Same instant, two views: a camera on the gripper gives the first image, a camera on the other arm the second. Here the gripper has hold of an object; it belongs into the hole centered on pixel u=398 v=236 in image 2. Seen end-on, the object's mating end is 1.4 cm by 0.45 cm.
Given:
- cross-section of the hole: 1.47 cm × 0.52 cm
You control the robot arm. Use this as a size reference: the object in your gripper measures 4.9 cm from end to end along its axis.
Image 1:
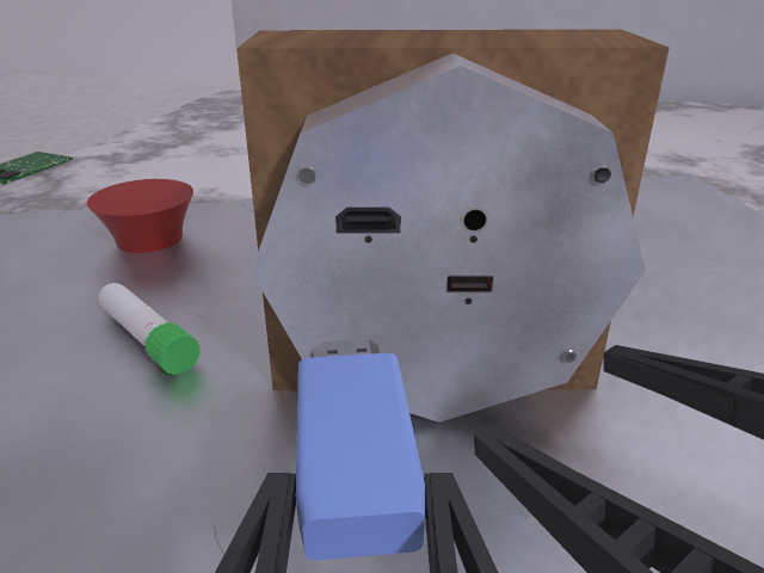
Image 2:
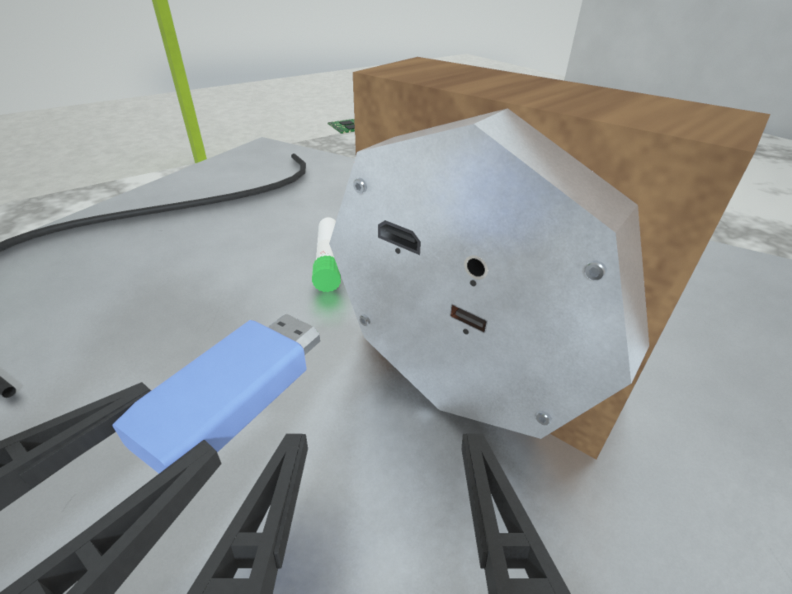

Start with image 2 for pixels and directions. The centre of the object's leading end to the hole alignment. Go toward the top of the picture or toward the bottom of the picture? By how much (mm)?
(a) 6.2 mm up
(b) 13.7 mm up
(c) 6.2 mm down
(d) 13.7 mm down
a

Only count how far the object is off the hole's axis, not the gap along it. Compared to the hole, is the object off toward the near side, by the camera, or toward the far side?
Toward the far side, 12.6 mm.

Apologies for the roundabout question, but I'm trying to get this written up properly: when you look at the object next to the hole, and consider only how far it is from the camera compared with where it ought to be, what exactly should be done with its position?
Move it closer to the camera

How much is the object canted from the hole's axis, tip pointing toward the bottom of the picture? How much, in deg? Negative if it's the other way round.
-4

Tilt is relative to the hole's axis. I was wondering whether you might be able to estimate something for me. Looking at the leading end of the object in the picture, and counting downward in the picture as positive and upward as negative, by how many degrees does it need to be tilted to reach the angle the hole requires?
+4°

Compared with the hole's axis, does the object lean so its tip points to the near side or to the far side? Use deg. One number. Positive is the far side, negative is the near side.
4

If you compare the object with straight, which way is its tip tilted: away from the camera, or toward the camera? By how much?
Away from the camera, 4 degrees

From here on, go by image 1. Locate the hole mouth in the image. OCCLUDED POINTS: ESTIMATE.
(368, 220)

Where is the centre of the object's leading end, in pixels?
(346, 348)

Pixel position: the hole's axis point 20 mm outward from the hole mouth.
(367, 254)

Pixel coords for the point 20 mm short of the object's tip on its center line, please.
(352, 409)

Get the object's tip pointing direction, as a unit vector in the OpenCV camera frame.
[-0.10, -0.48, 0.87]

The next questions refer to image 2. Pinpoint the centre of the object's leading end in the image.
(301, 325)

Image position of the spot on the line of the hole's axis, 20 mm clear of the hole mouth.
(355, 263)

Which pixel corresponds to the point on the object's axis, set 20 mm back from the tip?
(247, 369)

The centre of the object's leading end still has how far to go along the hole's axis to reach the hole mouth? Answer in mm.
38.9 mm

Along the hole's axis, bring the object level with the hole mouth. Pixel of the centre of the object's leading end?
(387, 266)

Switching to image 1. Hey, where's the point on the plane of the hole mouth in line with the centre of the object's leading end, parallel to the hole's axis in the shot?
(352, 265)

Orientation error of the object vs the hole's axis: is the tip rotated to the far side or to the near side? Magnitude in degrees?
1° to the far side

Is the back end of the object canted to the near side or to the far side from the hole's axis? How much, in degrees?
1° to the near side
